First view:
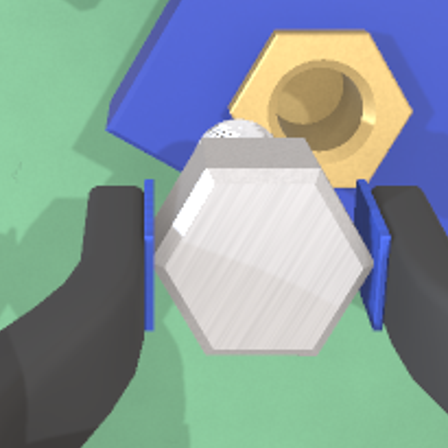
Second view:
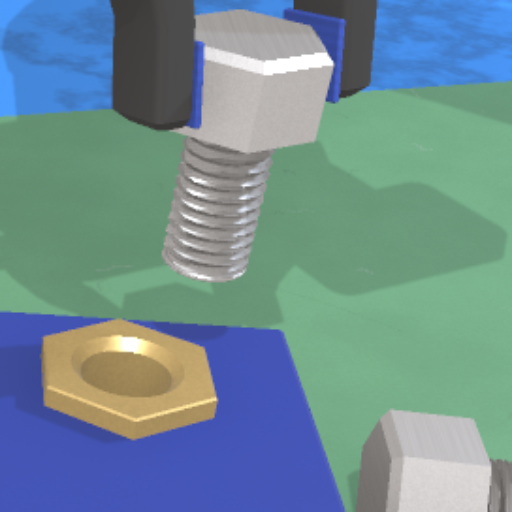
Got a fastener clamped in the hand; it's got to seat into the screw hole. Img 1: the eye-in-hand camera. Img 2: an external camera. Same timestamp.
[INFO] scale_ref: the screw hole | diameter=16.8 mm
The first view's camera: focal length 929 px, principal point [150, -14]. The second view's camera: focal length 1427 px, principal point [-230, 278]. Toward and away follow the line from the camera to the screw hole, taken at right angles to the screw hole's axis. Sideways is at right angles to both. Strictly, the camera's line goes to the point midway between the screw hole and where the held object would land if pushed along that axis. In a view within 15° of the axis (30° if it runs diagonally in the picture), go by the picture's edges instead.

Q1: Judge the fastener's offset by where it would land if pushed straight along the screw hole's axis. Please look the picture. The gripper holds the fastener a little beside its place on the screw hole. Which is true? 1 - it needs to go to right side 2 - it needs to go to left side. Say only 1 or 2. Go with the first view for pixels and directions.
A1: 1
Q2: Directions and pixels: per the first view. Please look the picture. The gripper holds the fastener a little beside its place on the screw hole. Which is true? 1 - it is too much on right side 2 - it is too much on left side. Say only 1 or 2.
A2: 2
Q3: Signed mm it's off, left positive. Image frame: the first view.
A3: 17.7 mm
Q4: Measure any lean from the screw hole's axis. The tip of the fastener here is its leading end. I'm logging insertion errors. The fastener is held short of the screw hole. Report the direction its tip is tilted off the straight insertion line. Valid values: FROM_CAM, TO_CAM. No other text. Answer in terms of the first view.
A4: FROM_CAM
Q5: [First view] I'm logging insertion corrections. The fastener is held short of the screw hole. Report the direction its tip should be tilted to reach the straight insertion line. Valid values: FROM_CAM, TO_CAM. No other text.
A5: TO_CAM
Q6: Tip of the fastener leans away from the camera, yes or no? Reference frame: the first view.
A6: Yes
